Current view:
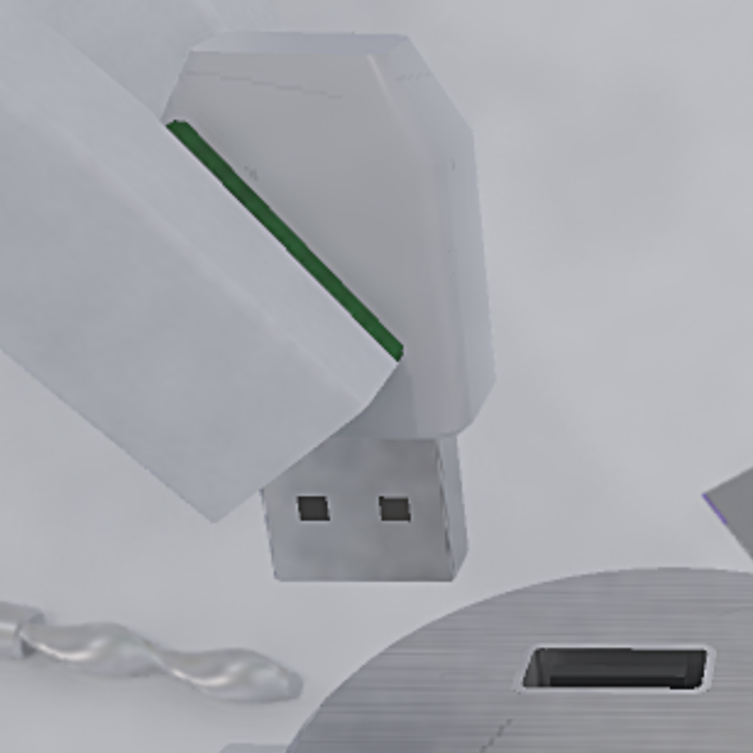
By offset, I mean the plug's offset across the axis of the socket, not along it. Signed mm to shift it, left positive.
-16 mm
